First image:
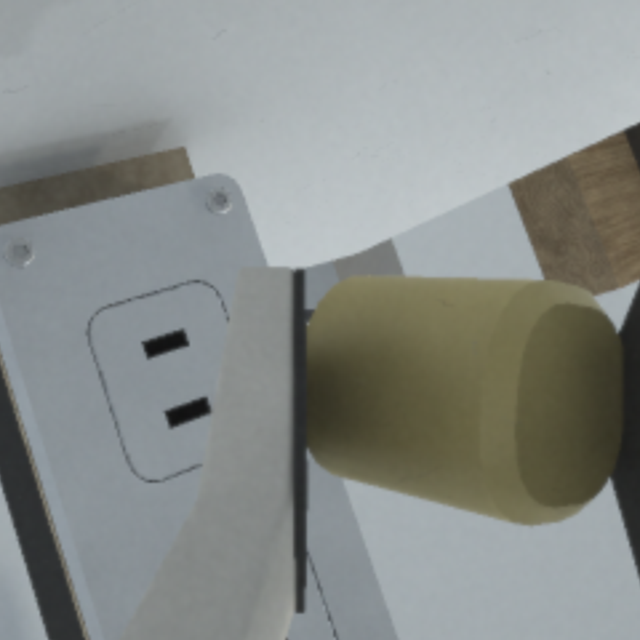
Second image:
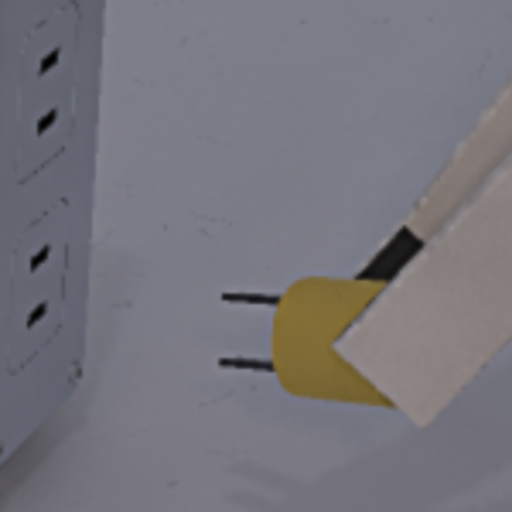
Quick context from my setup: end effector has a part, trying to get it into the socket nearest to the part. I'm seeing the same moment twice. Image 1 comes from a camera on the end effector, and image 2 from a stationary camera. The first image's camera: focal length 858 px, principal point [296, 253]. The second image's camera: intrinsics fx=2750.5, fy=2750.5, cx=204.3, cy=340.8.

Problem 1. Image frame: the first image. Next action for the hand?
Tilt the part's rear end 22° left and 11° up in the image, pivoting on its tip. Turn it 20° counterclockwise, as seen from its rear end. Shift the part 0.6 mm left and 1.8 mm up in the image. Then push it straight in.
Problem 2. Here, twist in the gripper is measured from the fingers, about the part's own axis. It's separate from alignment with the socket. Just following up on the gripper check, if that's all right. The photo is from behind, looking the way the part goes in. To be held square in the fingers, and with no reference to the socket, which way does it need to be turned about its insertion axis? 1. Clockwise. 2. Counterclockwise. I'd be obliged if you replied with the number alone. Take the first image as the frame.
2
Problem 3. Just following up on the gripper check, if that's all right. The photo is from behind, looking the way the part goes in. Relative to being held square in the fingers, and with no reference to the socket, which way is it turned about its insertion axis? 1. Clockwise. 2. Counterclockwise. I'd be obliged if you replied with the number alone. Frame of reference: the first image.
1
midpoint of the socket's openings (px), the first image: [177, 377]
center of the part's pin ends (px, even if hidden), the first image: [257, 359]
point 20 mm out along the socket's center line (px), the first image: [208, 364]
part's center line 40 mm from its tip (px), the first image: [517, 396]
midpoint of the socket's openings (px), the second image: [38, 286]
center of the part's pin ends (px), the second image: [230, 329]
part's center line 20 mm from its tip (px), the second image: [309, 336]
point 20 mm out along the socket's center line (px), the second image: [129, 310]
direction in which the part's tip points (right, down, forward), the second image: [-0.75, -0.08, 0.66]
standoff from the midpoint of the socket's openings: 41.5 mm
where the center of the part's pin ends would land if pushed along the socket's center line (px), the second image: [38, 277]
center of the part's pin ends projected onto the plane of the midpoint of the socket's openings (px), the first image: [180, 388]
